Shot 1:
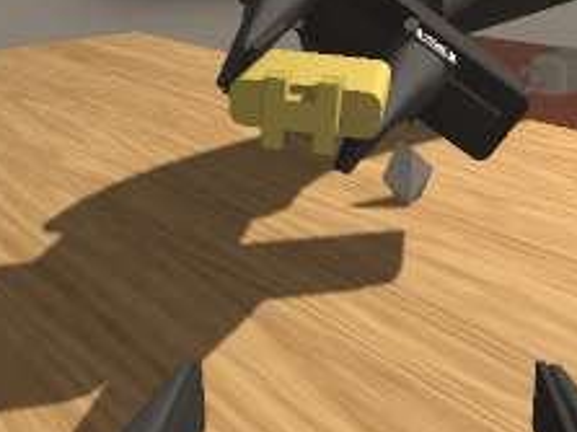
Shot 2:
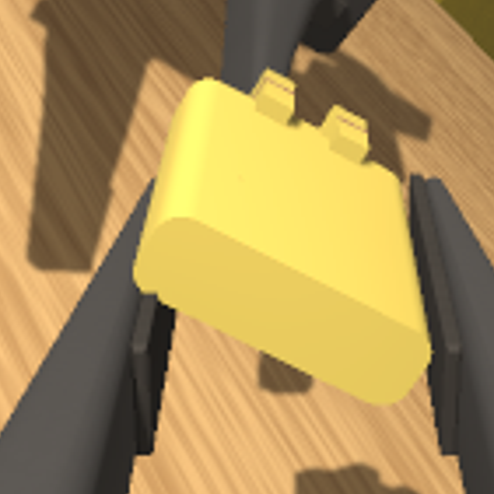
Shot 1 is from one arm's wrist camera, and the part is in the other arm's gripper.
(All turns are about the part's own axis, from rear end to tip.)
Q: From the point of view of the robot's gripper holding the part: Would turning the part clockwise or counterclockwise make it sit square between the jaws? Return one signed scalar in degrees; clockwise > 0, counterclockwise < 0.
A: -30
